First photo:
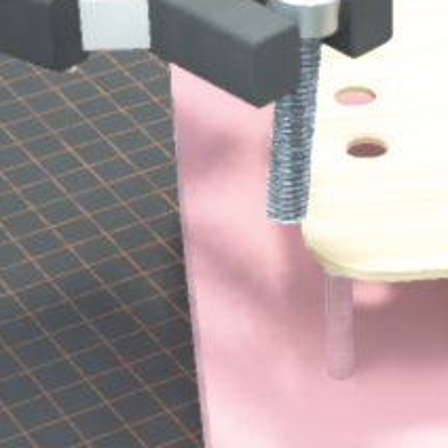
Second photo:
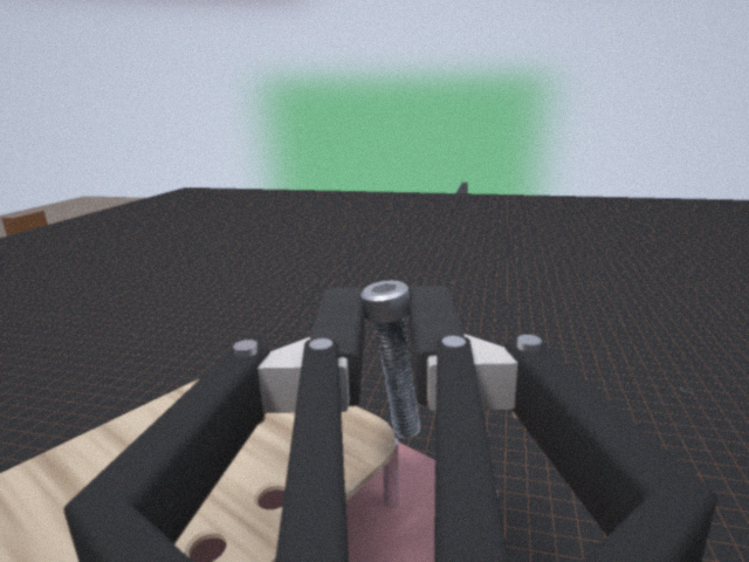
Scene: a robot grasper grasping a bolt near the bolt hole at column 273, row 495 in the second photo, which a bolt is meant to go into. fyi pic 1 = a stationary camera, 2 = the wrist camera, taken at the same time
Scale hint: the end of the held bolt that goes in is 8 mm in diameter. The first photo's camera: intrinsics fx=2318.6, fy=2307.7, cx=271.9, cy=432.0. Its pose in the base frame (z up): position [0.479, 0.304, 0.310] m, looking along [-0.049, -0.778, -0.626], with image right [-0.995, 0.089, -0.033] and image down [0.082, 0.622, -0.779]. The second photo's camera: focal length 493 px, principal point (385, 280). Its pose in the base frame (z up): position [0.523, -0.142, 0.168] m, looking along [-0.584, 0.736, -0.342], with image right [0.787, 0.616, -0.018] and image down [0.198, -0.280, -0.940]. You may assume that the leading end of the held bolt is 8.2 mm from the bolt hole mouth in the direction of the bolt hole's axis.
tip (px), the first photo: (286, 214)
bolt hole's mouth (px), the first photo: (366, 145)
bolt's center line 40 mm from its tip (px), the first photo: (302, 9)
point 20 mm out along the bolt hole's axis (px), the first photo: (365, 55)
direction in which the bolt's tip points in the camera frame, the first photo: [-0.07, 0.83, 0.55]
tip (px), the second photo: (407, 430)
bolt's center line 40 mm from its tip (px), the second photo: (386, 303)
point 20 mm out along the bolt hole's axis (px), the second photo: (266, 432)
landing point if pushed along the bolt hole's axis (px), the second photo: (407, 453)
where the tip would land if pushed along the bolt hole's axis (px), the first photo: (287, 252)
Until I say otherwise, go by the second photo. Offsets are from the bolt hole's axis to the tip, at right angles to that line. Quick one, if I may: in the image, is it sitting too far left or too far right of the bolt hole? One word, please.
right
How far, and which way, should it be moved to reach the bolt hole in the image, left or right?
38 mm left
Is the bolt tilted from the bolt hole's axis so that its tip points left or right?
right
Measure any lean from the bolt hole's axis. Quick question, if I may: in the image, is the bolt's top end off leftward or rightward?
It is off 8° leftward.
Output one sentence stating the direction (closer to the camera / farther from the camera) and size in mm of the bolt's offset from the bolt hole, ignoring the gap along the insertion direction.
The bolt is 11 mm farther from the camera.
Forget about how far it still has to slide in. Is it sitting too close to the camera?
No
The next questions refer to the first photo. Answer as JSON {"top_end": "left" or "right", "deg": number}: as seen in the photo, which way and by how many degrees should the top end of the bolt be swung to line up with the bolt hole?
{"top_end": "left", "deg": 6}
